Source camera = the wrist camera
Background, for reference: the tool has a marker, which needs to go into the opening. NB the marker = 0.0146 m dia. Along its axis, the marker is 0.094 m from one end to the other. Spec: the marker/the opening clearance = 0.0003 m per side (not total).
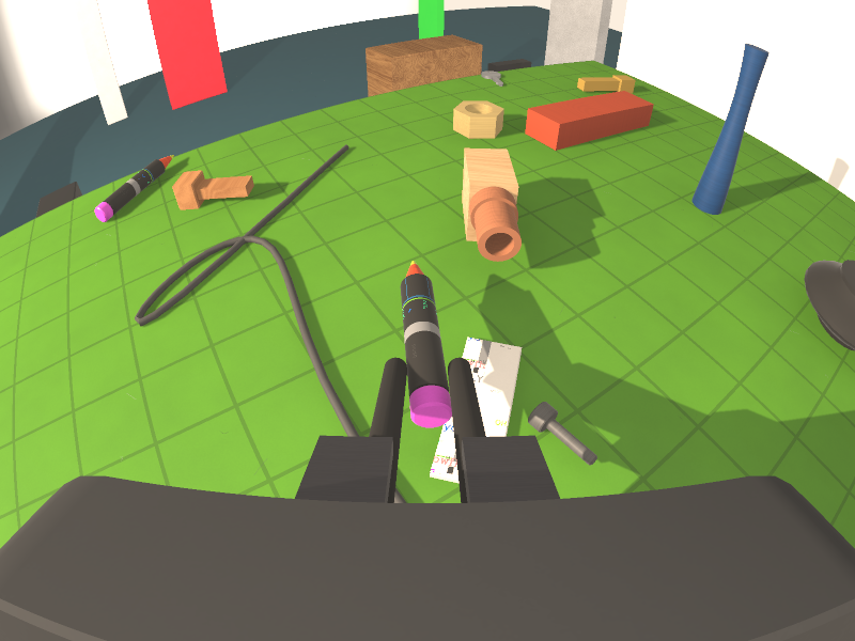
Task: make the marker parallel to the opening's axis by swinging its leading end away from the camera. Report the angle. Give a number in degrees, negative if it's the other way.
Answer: -4

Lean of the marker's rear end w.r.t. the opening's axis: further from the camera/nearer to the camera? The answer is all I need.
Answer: Nearer

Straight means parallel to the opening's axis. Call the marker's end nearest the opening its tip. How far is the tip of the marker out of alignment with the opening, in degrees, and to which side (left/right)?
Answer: 6 degrees, left
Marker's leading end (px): (413, 261)
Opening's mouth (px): (499, 244)
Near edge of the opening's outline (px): (499, 232)
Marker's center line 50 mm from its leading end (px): (421, 331)
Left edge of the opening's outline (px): (485, 245)
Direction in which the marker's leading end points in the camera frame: [-0.09, -0.66, 0.74]
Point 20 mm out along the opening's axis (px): (504, 269)
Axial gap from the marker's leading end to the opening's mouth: 13.7 mm
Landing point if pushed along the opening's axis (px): (414, 244)
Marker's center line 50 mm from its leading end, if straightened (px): (410, 338)
